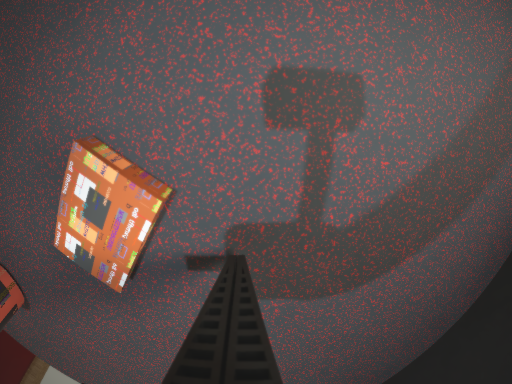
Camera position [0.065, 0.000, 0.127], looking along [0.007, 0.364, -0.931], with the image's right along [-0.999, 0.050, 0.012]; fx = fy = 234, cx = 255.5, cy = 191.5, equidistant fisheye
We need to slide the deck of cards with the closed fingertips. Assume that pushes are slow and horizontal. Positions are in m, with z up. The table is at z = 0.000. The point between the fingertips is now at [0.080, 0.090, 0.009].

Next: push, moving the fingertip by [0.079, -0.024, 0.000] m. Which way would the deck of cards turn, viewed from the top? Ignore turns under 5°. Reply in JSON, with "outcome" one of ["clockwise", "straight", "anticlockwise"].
{"outcome": "straight"}

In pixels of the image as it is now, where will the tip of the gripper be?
[117, 227]

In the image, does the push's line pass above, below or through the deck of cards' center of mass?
Through it
